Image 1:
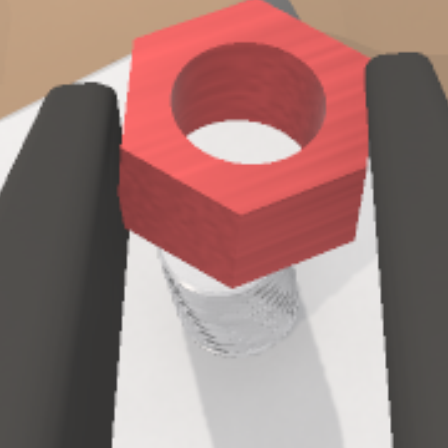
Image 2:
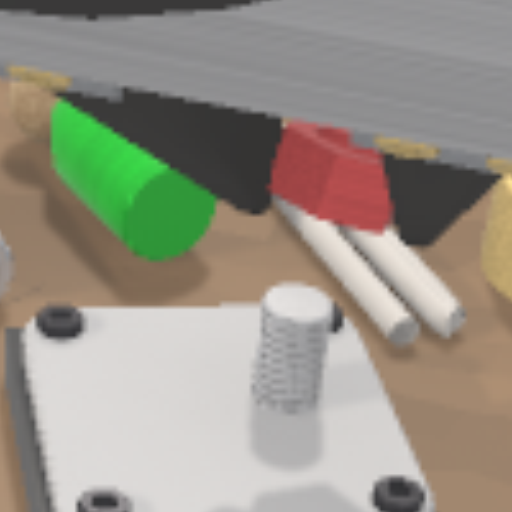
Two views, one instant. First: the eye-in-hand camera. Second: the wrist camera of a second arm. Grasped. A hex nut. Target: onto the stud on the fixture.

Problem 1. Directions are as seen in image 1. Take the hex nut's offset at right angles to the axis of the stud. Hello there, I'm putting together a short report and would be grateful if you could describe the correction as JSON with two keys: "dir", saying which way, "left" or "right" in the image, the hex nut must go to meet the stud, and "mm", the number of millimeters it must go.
{"dir": "left", "mm": 2.3}
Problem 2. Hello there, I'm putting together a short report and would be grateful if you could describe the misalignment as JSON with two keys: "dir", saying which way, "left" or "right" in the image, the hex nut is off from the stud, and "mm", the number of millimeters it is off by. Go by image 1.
{"dir": "right", "mm": 2.3}
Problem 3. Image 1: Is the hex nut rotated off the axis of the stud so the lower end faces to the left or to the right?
left
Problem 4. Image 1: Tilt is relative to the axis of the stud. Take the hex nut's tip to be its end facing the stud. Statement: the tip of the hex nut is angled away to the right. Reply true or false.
false
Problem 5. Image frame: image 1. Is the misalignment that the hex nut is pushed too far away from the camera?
No
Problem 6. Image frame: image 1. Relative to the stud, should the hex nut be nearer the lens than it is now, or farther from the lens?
Farther
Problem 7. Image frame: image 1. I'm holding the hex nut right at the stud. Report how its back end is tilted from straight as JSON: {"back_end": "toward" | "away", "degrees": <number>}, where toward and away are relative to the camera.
{"back_end": "away", "degrees": 13}
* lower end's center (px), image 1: (240, 179)
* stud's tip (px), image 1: (220, 234)
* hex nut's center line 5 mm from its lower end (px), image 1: (245, 134)
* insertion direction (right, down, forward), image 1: [0.00, 0.49, 0.87]
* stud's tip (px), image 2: (298, 301)
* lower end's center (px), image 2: (330, 205)
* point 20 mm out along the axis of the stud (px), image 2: (317, 167)
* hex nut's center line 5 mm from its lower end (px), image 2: (343, 169)
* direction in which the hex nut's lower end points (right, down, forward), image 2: [-0.32, 0.85, 0.42]
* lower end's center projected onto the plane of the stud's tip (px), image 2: (314, 314)
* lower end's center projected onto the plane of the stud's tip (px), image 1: (259, 260)
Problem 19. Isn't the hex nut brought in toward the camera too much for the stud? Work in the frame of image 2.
Yes
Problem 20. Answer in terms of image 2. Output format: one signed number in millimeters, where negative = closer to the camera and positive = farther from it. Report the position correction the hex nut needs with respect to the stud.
2.7
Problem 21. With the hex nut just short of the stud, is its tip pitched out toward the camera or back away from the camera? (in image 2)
Out toward the camera
